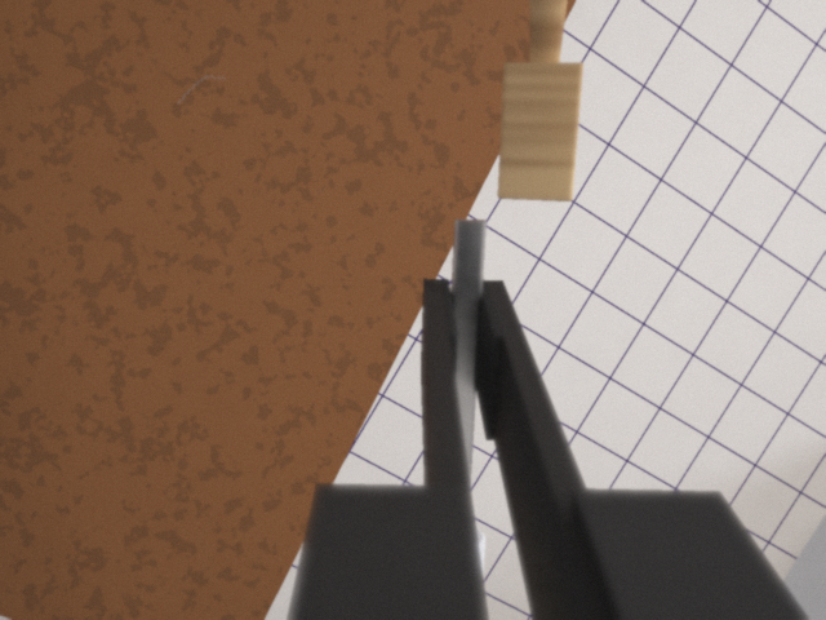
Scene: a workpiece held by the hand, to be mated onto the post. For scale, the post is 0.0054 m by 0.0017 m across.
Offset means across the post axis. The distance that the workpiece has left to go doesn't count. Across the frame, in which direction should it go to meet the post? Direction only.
left
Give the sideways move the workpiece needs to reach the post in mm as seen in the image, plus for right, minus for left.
-10.6 mm
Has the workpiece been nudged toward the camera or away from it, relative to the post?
Away from it
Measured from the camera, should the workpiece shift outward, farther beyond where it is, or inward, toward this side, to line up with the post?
Inward
